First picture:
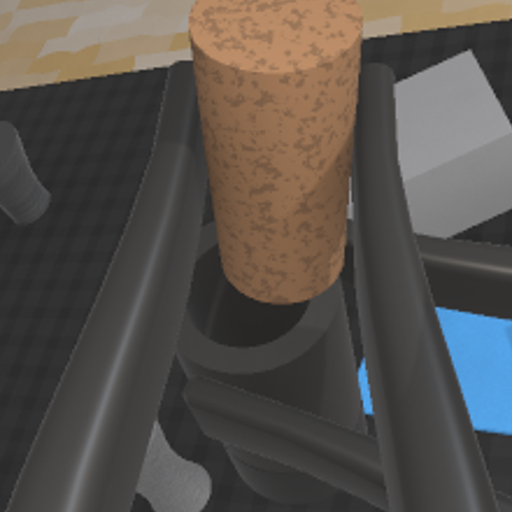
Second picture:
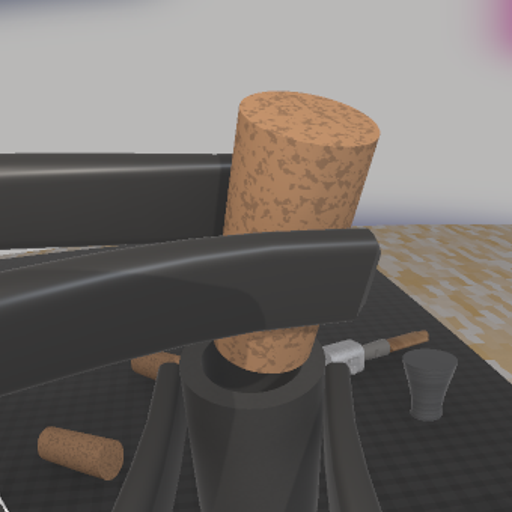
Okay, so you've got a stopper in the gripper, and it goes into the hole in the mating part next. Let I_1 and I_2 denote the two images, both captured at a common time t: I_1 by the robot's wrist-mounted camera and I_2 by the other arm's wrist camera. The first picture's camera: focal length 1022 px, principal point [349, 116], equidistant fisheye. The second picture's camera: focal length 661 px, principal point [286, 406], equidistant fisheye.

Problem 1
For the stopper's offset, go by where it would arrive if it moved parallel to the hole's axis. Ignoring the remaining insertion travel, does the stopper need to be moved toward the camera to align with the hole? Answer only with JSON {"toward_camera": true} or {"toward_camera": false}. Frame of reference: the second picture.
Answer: {"toward_camera": false}
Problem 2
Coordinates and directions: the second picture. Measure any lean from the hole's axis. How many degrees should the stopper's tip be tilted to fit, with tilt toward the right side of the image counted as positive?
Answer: 10°
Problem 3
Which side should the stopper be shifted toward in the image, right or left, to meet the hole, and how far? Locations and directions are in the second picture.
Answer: Left, 2.1 mm
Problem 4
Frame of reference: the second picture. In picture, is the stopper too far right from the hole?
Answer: Yes
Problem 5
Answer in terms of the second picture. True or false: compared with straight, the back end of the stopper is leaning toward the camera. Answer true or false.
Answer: true
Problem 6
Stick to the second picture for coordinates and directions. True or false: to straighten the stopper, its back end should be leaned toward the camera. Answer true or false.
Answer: false
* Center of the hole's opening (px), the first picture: [247, 289]
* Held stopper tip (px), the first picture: [282, 255]
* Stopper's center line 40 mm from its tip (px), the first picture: [275, 36]
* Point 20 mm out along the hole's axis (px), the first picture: [223, 218]
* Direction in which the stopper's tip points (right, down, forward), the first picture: [-0.03, 0.74, 0.67]
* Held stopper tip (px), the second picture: [262, 339]
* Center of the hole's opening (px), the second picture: [252, 358]
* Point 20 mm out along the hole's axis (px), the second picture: [248, 272]
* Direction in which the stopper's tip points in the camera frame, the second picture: [-0.18, 0.68, 0.71]
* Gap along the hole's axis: 9.8 mm
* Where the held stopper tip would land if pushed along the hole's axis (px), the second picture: [263, 379]
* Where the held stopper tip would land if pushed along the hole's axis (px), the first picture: [291, 288]
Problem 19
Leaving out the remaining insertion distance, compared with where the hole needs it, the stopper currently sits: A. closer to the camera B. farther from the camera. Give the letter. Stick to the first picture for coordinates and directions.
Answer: A
